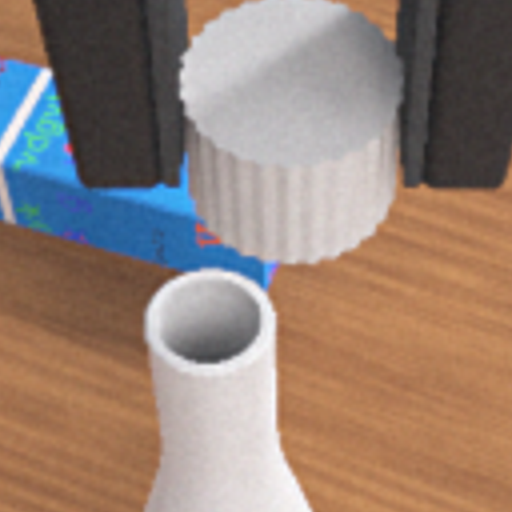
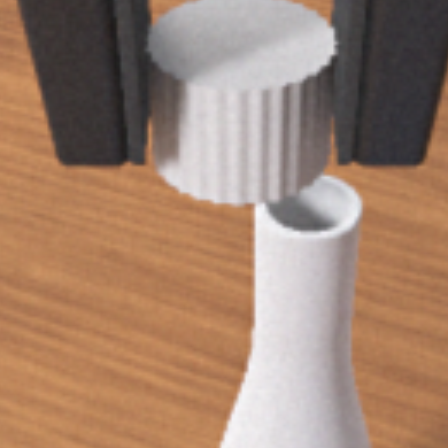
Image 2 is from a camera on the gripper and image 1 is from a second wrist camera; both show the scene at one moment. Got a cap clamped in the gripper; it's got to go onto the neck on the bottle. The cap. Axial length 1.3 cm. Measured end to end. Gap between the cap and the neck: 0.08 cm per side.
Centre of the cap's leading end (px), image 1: [291, 179]
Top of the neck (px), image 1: [209, 320]
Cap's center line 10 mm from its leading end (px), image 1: [291, 105]
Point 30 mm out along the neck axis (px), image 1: [191, 98]
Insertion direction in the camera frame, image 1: [0.00, 0.48, 0.88]
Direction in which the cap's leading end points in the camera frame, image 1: [0.00, 0.44, 0.90]
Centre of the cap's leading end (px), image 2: [241, 152]
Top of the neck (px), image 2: [309, 204]
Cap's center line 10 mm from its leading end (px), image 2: [241, 68]
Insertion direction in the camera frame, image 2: [0.00, 0.65, 0.76]
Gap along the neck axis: 1.25 cm
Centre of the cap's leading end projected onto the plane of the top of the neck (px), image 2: [241, 241]
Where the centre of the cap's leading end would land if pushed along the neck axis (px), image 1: [291, 264]
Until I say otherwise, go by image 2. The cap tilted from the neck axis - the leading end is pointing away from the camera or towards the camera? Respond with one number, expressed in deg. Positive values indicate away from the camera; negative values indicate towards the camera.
-2
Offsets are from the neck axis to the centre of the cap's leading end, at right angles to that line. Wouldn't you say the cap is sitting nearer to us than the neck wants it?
Yes
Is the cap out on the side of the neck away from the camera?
No
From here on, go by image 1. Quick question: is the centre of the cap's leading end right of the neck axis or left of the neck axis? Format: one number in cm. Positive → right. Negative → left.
+0.84
